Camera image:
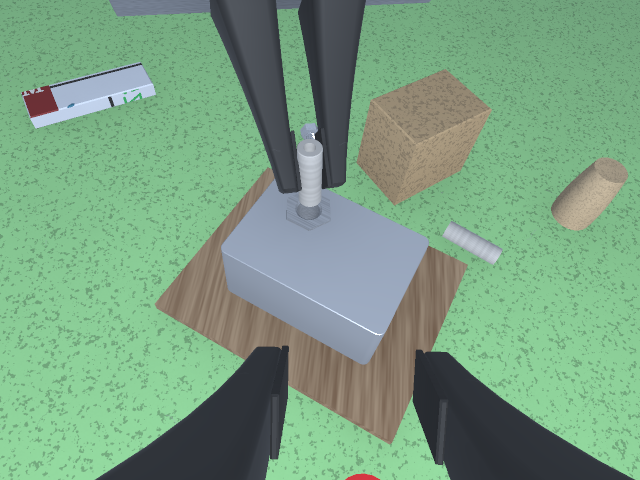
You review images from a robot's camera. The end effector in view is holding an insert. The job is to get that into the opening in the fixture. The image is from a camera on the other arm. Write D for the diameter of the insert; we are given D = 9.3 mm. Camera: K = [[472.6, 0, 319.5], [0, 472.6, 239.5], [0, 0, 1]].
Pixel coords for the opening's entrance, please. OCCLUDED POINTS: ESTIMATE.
(308, 208)
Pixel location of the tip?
(309, 197)
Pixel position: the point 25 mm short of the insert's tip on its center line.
(309, 154)
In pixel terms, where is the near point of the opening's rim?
(307, 218)
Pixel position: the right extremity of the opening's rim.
(320, 210)
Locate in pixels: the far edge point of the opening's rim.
(309, 199)
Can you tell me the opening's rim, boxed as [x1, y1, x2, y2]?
[297, 199, 320, 218]
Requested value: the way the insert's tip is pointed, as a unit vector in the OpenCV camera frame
[-0.02, 0.55, 0.83]
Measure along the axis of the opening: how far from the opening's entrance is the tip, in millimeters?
6.4 mm
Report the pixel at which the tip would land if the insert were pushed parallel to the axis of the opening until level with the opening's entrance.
(308, 207)
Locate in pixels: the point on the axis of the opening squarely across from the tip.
(309, 199)
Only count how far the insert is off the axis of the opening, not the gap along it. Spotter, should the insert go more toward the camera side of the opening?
Yes
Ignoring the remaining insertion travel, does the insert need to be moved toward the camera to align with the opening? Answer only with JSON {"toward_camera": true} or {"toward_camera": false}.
{"toward_camera": true}
